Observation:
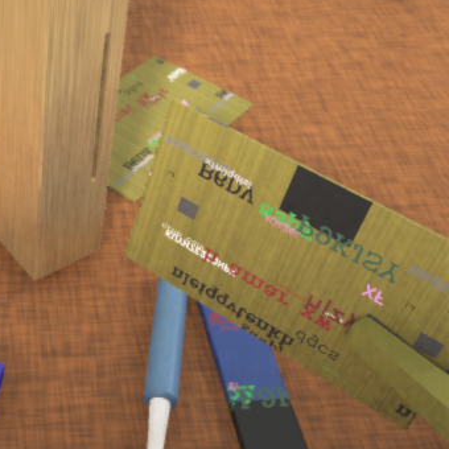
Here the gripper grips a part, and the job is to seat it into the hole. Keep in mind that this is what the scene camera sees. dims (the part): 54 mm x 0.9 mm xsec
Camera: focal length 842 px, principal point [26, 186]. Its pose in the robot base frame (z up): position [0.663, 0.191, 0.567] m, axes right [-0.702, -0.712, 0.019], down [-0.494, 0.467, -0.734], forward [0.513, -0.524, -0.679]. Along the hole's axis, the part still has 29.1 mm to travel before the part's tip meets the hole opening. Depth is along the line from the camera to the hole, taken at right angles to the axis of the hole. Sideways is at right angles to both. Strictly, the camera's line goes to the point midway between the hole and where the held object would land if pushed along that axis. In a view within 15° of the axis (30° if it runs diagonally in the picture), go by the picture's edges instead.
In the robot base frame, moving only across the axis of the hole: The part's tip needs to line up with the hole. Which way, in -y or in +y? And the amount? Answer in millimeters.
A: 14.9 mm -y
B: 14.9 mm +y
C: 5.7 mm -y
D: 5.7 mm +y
C

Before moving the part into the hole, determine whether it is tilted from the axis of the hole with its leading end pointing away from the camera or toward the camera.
Toward

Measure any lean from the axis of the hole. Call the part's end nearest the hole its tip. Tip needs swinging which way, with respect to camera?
Away from the camera.

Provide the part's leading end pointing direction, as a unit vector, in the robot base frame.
[0.99, 0.11, 0.05]

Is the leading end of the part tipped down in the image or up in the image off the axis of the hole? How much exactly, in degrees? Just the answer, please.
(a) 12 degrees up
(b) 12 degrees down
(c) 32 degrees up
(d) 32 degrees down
b

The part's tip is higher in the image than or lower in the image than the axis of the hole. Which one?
Lower

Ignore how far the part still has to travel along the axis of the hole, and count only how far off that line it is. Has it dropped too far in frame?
Yes

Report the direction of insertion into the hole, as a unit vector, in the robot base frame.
[0.98, -0.19, 0.00]

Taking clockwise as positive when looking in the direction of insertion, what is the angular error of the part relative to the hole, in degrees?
9°

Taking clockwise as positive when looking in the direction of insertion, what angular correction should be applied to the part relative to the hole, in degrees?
-9°

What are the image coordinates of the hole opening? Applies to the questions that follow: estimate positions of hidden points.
[100, 112]

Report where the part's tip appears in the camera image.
[146, 182]

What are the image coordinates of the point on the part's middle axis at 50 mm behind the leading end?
[313, 277]

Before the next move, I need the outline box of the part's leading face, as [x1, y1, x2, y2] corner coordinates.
[125, 102, 171, 251]

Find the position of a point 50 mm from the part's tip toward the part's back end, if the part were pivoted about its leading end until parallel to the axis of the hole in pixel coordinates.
[280, 302]
